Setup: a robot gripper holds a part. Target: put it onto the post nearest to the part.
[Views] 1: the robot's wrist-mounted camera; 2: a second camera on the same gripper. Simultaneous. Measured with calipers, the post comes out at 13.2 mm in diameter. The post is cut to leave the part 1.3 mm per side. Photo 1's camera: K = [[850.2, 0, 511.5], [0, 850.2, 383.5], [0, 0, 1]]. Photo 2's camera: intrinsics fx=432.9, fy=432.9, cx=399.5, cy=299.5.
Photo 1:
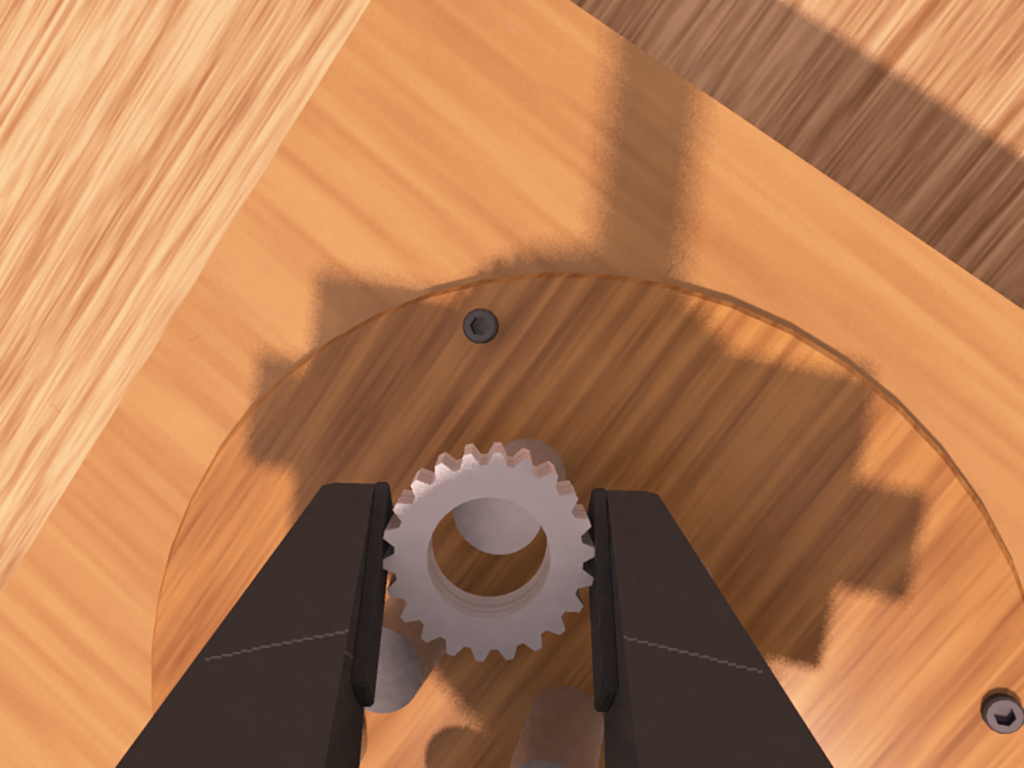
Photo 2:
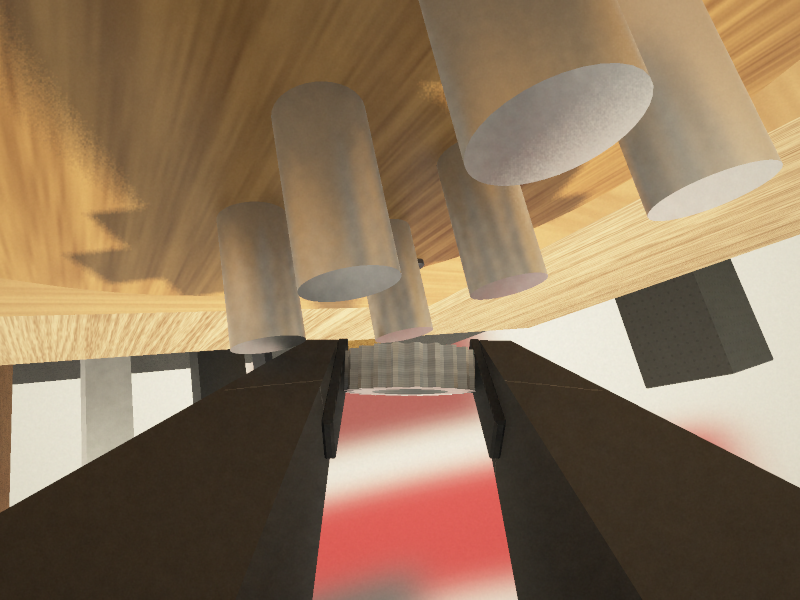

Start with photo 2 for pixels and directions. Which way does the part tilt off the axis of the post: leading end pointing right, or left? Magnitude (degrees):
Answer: 12° right
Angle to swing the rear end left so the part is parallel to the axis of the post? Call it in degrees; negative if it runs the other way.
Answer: -12
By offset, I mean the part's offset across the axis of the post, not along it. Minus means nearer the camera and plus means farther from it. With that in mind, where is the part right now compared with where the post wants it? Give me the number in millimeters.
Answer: -3 mm
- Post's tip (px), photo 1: [497, 509]
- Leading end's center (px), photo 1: [489, 540]
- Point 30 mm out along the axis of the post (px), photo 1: [440, 570]
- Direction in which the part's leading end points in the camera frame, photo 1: [-0.02, -0.09, 1.00]
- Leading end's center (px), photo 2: [409, 353]
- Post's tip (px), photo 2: [404, 335]
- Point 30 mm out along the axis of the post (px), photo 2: [434, 476]
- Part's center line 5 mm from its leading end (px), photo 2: [409, 377]
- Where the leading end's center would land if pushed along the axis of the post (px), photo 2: [405, 332]
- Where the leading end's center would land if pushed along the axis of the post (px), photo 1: [496, 532]
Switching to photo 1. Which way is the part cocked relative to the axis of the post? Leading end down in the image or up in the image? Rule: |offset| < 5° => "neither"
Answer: neither
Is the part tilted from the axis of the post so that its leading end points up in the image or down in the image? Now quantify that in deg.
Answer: 1° up
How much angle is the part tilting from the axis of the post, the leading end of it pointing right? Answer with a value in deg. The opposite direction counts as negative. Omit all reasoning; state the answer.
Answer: -12
